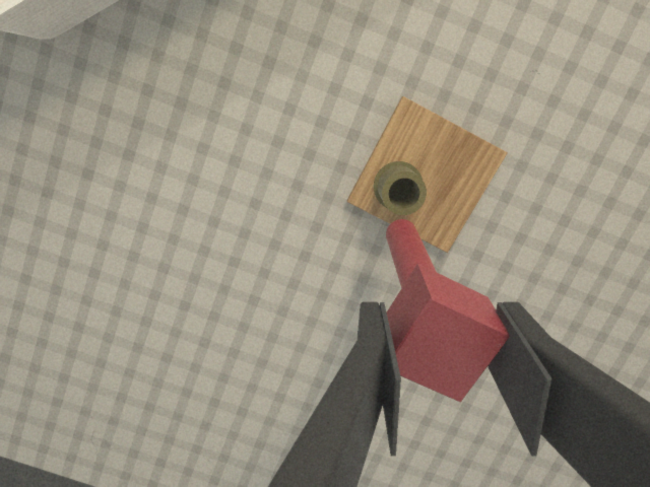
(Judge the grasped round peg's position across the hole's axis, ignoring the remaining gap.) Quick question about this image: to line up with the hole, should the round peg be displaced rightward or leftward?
It should be displaced rightward.

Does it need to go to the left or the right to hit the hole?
right

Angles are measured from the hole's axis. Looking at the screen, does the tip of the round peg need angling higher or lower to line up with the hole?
Lower

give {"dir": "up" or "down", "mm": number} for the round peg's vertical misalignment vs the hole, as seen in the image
{"dir": "down", "mm": 16.5}

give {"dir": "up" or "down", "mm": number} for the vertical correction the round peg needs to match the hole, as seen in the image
{"dir": "up", "mm": 16.5}
